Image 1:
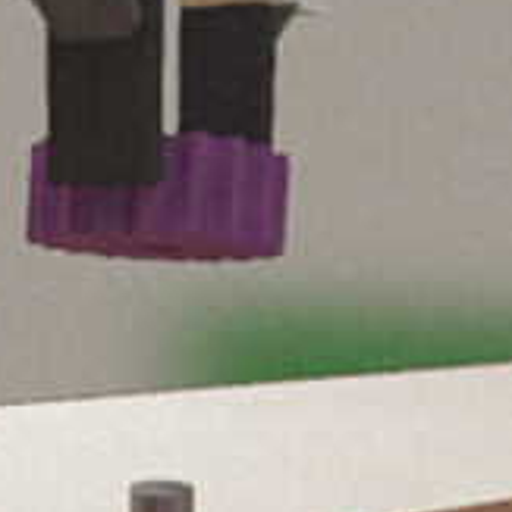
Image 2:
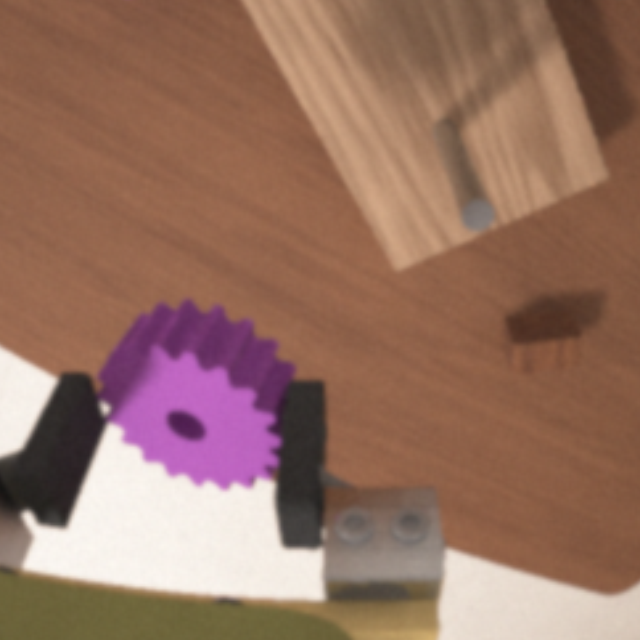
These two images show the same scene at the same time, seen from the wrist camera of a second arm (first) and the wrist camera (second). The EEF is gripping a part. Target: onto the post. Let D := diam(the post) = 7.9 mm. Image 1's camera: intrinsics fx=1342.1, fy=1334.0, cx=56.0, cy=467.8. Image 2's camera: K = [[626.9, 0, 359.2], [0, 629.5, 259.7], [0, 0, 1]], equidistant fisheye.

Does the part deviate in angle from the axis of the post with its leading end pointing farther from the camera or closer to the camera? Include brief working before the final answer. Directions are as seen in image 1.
If it were straight, the part would be seen about 86° from end-on
It's seen about 96° from end-on
Its tail end leans 96 - 86 = 10° farther from the camera, so its leading end points closer to the camera
So: closer
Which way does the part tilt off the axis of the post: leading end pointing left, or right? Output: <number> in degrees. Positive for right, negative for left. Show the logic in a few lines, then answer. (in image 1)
Leading end at (153, 248)
10 mm back along its center line: (157, 186)
If it were straight, that would be at (155, 185)
The difference has a component of 2.8 px right
At about 6.24 px/mm, that's 2.8 / 6.24 = 0.4 mm
Its tail end leans asin(0.4 / 10) = 2° that way, so its leading end points left
So: -2
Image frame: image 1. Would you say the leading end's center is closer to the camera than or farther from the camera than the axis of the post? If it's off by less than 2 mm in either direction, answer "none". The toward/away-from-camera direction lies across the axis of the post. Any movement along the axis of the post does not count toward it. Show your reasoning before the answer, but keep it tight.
Image 1: leading end at (153, 248), post at (161, 487)
Image 2: leading end at (211, 377), post at (478, 215)
Let g be the gap along the axis, d the offset away from image 1's camera, and s the offset to the right in image 1
s ≈ -1.7 mm
In image 1 it looks 38.8 mm out along the axis: 0.97 g + 0.25 d = 38.8
In image 2 it looks -65.0 mm across the axis (right is positive): -1.0 d = -65.0
Solving: g = 23.2 mm, d = 65.0 mm
So: farther
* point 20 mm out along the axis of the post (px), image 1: (165, 320)
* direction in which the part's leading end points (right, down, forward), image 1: [-0.06, 1.00, 0.05]
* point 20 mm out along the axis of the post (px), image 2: (494, 260)
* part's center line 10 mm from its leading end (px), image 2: (194, 409)
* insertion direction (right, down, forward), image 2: [0.00, -0.50, 0.87]
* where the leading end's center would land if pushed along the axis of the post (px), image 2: (229, 316)
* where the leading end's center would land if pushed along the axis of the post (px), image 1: (151, 390)
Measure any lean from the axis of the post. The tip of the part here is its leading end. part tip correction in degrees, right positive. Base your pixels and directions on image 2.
-11
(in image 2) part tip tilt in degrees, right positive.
11
